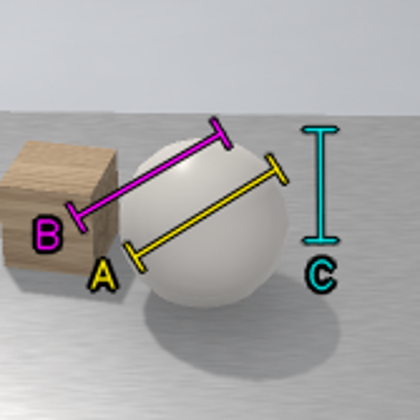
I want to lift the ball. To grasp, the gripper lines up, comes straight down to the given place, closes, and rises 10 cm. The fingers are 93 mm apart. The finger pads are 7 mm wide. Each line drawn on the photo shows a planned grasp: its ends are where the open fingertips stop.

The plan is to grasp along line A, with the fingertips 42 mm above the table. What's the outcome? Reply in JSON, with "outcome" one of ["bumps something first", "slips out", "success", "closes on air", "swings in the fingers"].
{"outcome": "success"}
